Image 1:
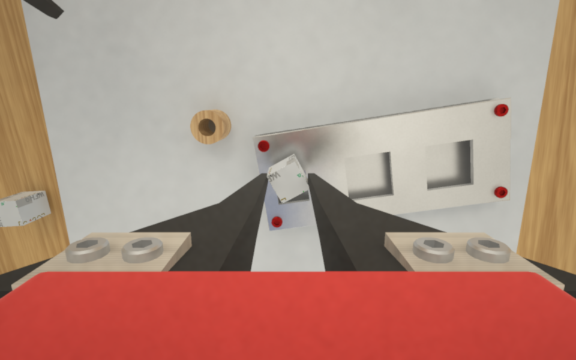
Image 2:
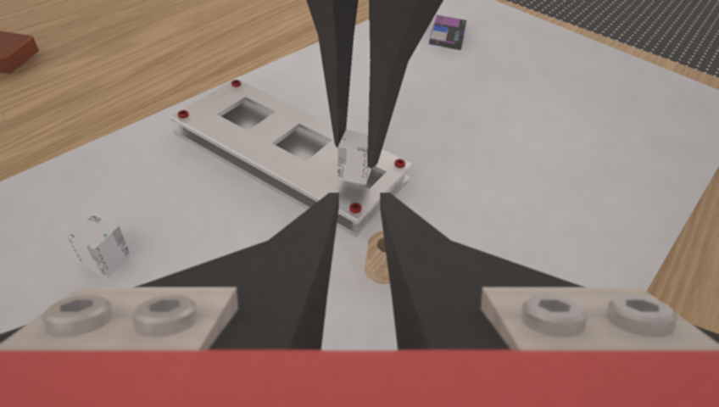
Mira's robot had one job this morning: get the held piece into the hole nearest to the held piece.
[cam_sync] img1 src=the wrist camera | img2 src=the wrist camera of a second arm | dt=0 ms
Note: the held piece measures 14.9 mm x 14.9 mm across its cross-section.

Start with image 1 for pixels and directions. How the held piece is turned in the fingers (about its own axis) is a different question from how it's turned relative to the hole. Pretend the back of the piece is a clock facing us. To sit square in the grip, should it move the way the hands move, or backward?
It should move the way the hands move, 29°.

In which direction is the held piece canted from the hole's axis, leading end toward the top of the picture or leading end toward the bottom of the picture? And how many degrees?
0°

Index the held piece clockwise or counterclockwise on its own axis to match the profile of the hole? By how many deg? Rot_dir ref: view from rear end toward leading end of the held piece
clockwise, 20°

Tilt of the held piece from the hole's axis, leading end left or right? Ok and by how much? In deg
left, 2°

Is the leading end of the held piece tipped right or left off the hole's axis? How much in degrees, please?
left, 2°

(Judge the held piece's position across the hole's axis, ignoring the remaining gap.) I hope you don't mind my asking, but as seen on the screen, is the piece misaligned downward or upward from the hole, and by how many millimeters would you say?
Upward, 10.0 mm

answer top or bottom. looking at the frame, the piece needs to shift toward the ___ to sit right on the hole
bottom
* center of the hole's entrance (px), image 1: (291, 187)
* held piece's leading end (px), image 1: (288, 173)
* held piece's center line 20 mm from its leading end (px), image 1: (288, 182)
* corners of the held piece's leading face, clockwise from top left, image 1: (269, 167), (294, 153), (307, 178), (282, 191)
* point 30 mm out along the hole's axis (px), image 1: (290, 205)
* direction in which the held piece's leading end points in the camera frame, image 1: [0.00, -0.24, 0.97]
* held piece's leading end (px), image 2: (354, 172)
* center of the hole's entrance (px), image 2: (364, 173)
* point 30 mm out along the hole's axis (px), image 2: (369, 128)
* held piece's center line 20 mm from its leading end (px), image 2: (356, 141)
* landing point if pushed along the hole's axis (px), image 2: (353, 183)
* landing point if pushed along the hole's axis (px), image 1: (288, 170)
